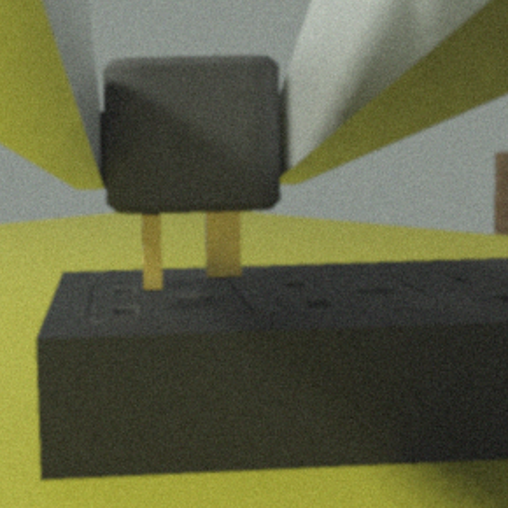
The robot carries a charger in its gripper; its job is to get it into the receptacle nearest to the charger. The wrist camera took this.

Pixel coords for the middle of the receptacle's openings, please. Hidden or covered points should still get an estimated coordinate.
[165, 297]
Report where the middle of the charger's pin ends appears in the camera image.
[191, 277]
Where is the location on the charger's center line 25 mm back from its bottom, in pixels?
[189, 172]
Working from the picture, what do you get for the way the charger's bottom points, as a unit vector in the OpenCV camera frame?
[0.02, 1.00, 0.06]
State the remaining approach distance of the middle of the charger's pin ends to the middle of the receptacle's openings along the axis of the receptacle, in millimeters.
4.5 mm
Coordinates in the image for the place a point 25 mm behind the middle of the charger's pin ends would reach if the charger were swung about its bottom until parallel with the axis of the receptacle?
[189, 172]
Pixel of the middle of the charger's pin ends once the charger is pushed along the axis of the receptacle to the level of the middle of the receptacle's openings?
[192, 296]
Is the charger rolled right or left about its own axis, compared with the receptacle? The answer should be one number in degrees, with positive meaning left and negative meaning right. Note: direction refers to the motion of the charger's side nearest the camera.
+1
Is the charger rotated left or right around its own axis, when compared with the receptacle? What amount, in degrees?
1° left
